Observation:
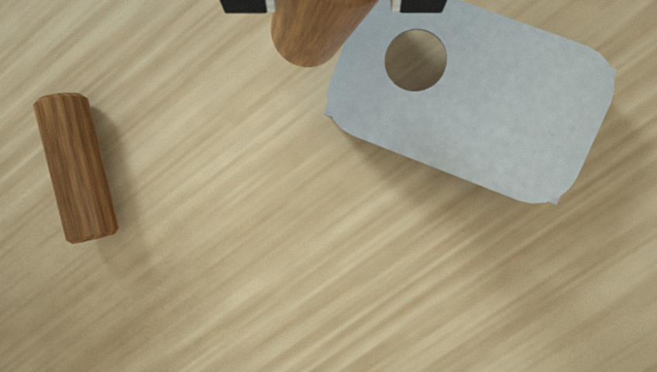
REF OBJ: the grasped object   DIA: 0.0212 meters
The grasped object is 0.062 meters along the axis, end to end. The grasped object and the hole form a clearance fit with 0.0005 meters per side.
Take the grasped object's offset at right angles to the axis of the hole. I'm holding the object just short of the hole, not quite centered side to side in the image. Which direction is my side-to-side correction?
Rightward.

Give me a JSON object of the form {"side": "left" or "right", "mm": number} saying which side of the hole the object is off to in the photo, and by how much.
{"side": "left", "mm": 34.3}

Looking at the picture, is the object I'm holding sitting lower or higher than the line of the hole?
higher

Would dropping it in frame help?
Yes

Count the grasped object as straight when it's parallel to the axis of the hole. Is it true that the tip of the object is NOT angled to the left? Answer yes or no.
no

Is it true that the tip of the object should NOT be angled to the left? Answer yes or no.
yes
